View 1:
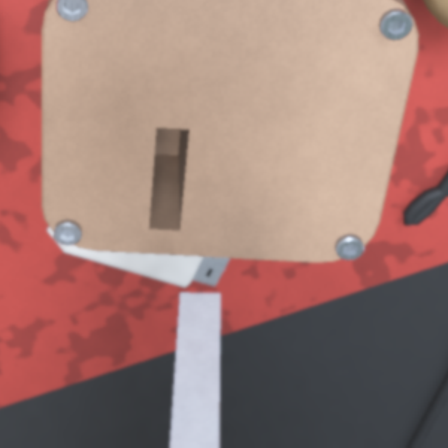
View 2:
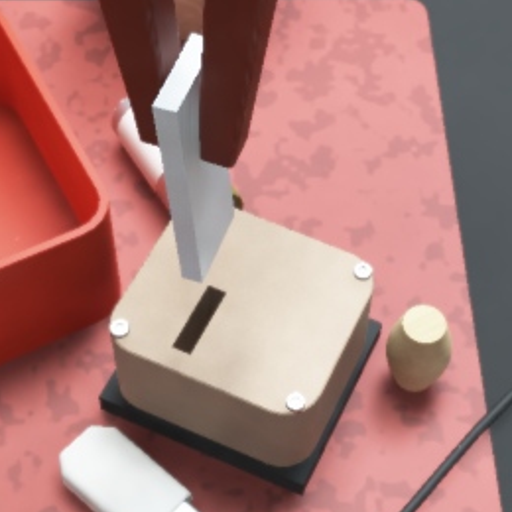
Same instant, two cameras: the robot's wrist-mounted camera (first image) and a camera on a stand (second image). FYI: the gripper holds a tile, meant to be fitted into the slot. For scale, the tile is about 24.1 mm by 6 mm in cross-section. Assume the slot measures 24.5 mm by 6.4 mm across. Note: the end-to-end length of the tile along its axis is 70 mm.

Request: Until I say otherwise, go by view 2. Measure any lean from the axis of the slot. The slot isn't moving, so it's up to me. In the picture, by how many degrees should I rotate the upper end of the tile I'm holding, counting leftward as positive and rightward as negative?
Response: -3.3°
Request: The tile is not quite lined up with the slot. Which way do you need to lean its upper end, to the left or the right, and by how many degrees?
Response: To the right, 3.3°
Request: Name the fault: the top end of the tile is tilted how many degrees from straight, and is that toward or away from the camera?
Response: 1.5 degrees away from the camera
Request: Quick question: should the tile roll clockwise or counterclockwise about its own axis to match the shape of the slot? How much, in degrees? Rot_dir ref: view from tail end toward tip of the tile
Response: clockwise, 5.2 degrees
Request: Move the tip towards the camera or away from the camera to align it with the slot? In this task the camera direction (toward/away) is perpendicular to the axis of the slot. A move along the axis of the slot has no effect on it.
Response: away
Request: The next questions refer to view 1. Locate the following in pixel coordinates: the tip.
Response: [200, 351]
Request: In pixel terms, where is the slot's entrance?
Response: [168, 180]
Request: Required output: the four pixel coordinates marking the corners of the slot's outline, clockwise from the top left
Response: [156, 127], [189, 129], [180, 230], [148, 229]
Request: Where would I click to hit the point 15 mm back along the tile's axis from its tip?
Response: [198, 428]
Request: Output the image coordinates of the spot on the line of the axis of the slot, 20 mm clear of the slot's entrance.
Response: [169, 244]
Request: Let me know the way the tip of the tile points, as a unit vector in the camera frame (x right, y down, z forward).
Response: [0.06, -0.48, 0.87]
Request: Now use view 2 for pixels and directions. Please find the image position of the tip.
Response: [208, 246]
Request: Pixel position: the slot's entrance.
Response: [199, 319]
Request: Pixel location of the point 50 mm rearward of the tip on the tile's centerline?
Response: [192, 128]
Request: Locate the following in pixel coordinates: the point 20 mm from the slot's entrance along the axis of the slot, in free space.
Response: [197, 284]
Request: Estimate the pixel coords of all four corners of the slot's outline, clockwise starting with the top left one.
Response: [208, 284], [227, 292], [190, 355], [171, 346]
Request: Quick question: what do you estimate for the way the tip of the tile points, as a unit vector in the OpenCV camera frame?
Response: [-0.01, 0.59, 0.81]
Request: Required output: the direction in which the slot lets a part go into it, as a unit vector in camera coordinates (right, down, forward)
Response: [-0.07, 0.57, 0.82]
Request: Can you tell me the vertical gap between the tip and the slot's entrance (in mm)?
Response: 44 mm
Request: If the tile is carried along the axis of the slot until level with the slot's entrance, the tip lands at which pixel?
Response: [212, 328]
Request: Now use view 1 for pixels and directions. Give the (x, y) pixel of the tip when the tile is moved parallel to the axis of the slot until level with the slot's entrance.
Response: [192, 187]
